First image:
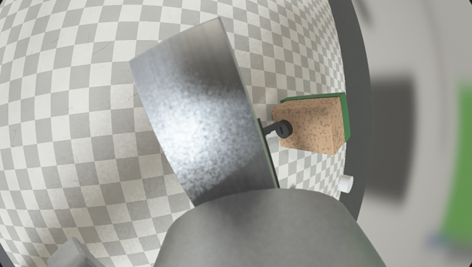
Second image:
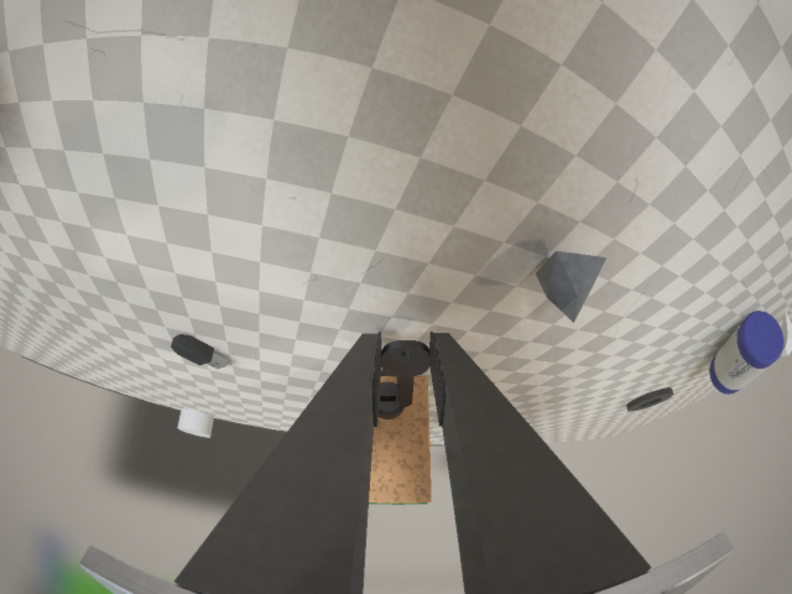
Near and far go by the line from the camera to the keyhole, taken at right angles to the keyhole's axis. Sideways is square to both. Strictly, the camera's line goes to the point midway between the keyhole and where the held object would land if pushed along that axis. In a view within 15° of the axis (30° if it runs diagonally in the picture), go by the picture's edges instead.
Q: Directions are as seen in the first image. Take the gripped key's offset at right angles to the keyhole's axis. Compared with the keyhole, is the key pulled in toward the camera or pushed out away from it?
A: Pulled in
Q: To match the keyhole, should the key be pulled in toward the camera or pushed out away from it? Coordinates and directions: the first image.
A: Pushed out
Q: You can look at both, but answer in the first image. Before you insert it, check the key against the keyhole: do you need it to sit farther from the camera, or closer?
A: Farther
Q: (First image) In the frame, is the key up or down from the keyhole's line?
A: It's up from the line in the frame.
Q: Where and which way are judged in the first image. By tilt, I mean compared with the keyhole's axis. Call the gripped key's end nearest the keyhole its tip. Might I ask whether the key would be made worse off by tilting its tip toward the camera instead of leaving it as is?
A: Yes
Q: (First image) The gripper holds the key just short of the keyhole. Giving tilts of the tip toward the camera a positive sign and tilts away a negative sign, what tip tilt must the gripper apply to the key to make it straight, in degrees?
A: -13°
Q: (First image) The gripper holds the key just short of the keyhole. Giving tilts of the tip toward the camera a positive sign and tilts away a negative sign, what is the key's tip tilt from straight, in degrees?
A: +13°
